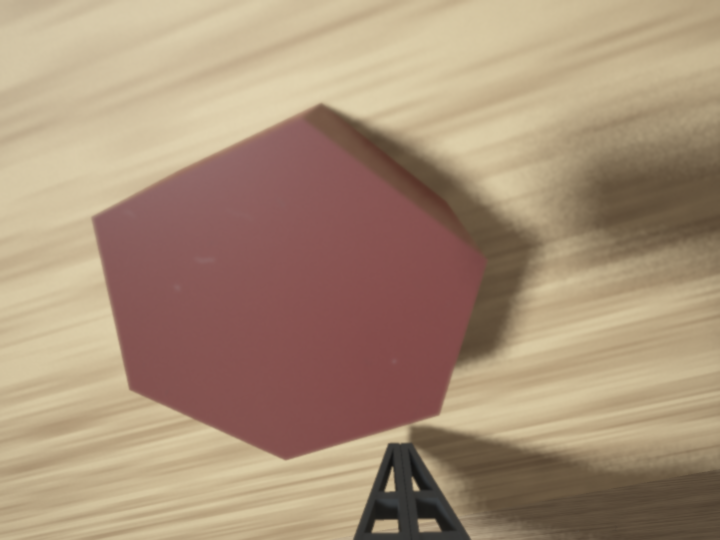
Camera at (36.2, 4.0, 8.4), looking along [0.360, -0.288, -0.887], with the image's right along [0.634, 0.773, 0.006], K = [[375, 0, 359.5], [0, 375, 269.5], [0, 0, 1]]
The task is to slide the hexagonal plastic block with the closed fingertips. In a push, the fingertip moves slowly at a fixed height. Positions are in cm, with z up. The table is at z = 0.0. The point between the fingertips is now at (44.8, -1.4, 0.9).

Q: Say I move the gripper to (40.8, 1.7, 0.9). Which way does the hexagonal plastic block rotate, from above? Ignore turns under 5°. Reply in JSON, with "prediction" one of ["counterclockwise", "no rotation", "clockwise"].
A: {"prediction": "counterclockwise"}

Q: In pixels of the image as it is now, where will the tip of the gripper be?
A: (404, 315)
